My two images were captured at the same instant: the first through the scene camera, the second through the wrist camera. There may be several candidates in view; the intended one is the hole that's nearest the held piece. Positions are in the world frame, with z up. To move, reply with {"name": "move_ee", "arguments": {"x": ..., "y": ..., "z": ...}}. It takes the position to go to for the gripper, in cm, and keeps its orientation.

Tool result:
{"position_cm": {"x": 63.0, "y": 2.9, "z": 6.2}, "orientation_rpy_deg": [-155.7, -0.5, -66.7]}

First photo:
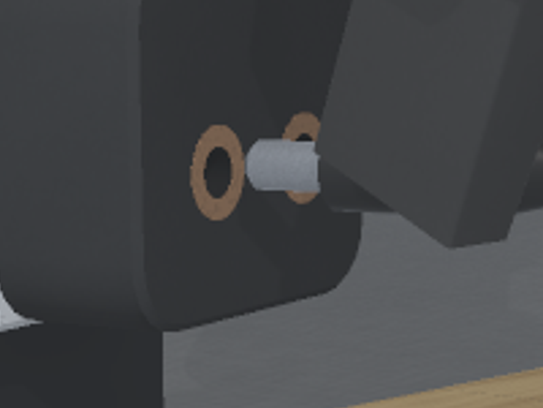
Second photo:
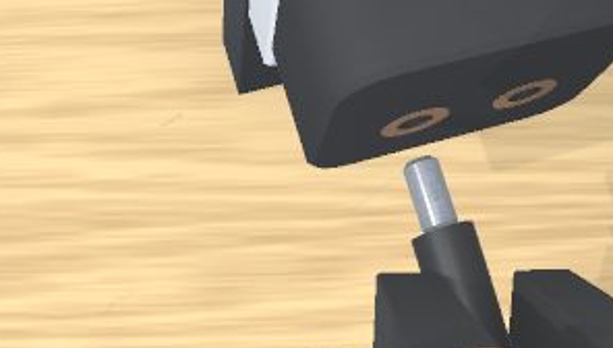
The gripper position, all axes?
{"x": 63.0, "y": 2.9, "z": 6.2}
